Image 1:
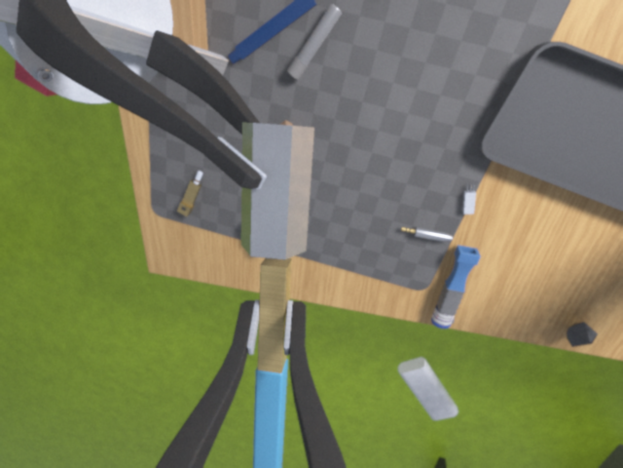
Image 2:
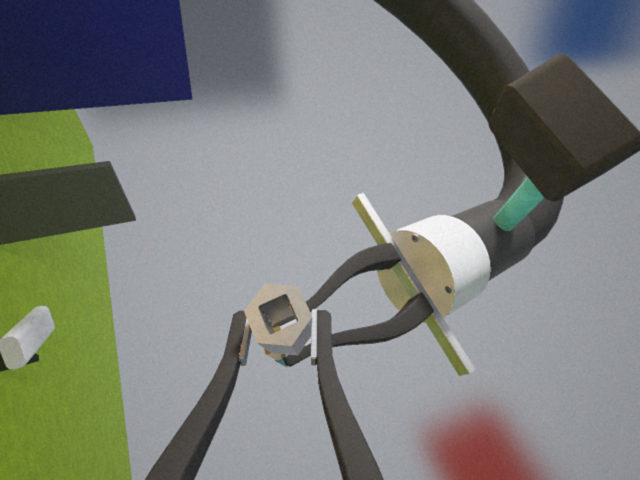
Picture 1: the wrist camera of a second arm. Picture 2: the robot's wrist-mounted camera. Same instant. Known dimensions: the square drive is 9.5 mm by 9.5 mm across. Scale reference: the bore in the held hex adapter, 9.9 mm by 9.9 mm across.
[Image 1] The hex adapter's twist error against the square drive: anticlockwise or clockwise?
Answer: The twist error is anticlockwise.

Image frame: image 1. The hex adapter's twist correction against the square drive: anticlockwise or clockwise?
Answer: The twist correction is clockwise.

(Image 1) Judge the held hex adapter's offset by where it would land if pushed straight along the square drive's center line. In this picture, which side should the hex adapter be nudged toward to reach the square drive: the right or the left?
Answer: It should be nudged toward the right.

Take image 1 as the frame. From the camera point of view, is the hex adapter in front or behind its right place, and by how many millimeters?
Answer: In front, 7 mm
